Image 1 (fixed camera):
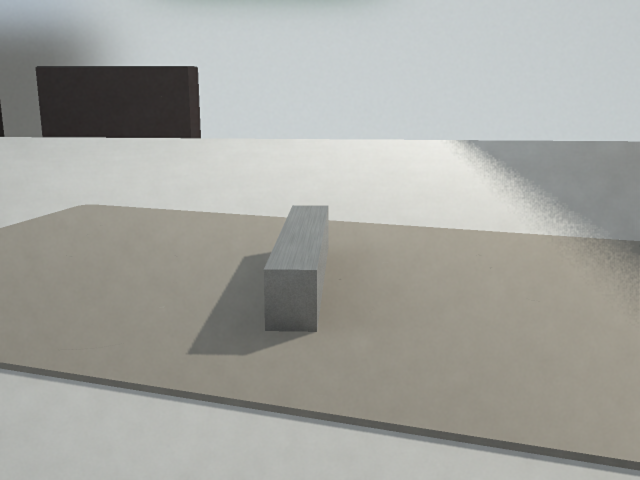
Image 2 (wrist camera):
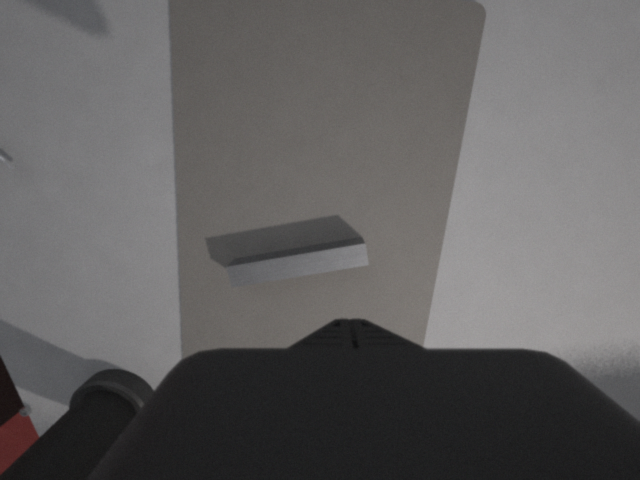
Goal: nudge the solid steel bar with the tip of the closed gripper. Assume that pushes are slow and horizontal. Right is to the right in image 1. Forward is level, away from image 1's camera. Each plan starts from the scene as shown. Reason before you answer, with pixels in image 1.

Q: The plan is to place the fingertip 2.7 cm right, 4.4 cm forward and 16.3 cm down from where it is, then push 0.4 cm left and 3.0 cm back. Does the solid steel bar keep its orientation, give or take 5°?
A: Center of mass: (302, 256)
Path: (325, 223) to (318, 234)
The line of the push goes through the center of mass.
That leaves almost no lever to turn it.
Answer: Yes

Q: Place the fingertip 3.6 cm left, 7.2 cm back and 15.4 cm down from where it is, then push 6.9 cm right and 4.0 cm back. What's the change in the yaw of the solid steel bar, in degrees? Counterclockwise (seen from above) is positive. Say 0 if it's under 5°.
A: Center of mass: (302, 256)
Path: (188, 261) to (344, 289)
Looking along the push, its line passes 5.2 cm right of the center of mass.
Pushing on the right turns it counterclockwise.
Answer: 24

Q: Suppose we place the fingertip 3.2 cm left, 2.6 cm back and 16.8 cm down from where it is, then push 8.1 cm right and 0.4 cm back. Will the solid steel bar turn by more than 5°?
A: Center of mass: (302, 256)
Path: (213, 261) to (369, 263)
Looking along the push, its line passes 1.3 cm left of the center of mass.
Pushing on the left turns it clockwise.
Answer: Yes.

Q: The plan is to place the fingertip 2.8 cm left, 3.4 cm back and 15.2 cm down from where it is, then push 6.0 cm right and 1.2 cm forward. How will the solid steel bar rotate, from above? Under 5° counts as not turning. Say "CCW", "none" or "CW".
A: Center of mass: (302, 256)
Path: (218, 237) to (336, 231)
Looking along the push, its line passes 1.5 cm left of the center of mass.
Pushing on the left turns it clockwise.
Answer: CW

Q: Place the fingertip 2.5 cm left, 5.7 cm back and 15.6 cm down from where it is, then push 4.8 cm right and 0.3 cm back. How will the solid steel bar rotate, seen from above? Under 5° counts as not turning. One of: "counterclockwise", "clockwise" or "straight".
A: Center of mass: (302, 256)
Path: (217, 257) to (318, 259)
Looking along the push, its line passes 1.9 cm right of the center of mass.
Pushing on the right turns it counterclockwise.
Answer: counterclockwise

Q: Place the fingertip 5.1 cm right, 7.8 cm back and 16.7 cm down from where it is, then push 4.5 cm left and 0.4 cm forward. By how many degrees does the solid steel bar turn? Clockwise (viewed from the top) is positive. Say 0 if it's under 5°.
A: Center of mass: (302, 256)
Path: (380, 293) to (280, 290)
Looking along the push, its line passes 3.3 cm left of the center of mass.
Pushing on the left turns it clockwise.
Answer: 21
